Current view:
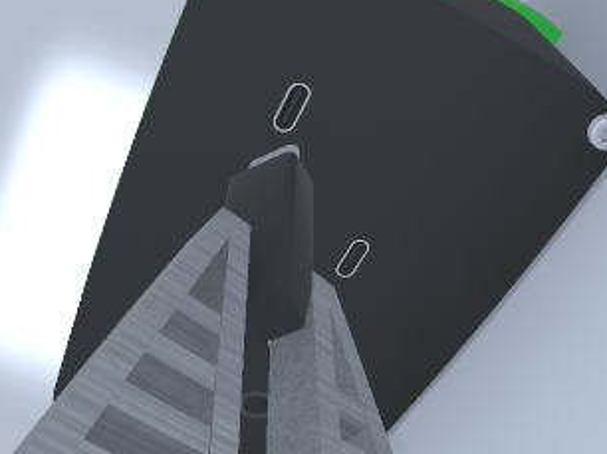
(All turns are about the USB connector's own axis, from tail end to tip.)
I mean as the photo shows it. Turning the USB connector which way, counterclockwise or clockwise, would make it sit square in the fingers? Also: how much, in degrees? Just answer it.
counterclockwise, 20°
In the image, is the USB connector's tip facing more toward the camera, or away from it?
away
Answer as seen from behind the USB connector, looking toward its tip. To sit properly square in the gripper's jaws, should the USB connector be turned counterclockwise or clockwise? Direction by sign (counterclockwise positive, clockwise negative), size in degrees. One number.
+20
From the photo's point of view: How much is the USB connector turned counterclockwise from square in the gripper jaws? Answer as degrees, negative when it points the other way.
-20
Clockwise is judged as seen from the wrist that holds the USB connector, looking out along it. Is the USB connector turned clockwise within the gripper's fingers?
yes
